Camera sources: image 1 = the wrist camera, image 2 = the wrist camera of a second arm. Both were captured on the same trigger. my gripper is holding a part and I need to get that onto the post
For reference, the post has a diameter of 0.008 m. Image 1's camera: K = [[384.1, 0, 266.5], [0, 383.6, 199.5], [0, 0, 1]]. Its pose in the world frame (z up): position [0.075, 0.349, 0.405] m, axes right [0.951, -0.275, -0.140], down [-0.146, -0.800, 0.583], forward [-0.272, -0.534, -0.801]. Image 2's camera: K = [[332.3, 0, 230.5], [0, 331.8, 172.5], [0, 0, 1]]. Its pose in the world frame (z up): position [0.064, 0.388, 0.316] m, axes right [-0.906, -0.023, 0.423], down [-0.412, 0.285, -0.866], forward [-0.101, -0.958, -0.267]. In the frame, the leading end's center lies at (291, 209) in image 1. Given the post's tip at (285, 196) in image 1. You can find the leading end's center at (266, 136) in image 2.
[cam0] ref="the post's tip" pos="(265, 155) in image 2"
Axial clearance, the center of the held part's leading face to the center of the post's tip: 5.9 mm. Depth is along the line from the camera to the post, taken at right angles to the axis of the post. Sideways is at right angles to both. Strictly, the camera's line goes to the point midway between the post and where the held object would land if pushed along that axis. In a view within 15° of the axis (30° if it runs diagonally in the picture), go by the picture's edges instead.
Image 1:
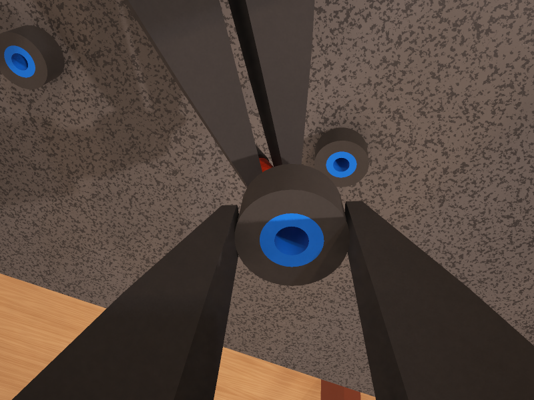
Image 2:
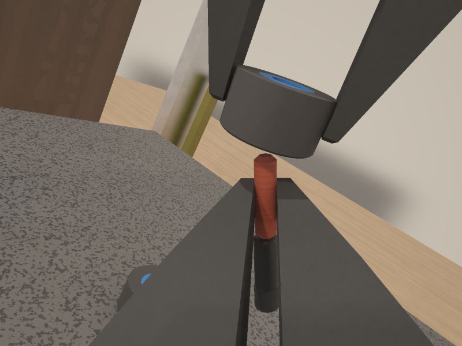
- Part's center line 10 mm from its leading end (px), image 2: (276, 109)
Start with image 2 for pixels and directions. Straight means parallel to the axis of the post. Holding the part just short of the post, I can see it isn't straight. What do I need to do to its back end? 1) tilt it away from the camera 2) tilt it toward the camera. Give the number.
1
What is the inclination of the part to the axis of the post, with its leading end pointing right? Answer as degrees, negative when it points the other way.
-21
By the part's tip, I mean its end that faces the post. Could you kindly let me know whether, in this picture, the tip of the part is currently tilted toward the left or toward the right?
The tip is tilted toward the left.
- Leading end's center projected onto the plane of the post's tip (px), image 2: (266, 153)
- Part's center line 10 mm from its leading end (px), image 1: (291, 224)
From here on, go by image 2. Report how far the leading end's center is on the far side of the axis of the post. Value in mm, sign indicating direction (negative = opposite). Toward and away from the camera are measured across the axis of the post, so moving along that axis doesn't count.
2
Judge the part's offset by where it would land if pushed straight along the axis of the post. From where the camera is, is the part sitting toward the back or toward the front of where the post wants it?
back
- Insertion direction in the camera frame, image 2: [0.04, 0.95, 0.31]
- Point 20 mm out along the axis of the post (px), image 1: (308, 224)
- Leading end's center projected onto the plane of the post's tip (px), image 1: (285, 201)
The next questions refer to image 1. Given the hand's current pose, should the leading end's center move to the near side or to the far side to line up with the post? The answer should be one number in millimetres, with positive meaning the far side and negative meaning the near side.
-2
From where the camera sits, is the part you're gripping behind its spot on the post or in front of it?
Behind
